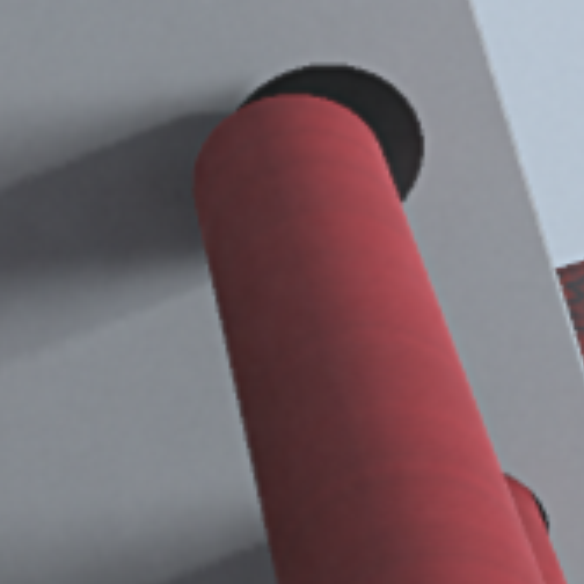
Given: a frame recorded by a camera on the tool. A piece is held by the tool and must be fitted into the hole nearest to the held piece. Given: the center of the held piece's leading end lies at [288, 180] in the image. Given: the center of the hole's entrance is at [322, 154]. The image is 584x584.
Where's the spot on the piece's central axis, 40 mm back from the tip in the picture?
[394, 539]
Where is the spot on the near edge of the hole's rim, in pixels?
[295, 68]
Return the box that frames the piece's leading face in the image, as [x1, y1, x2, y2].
[192, 95, 384, 262]
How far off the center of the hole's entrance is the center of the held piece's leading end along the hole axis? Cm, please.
0.2 cm
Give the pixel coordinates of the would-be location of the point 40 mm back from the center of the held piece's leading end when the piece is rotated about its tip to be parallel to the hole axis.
[394, 539]
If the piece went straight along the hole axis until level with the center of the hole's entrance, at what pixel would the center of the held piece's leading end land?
[284, 165]
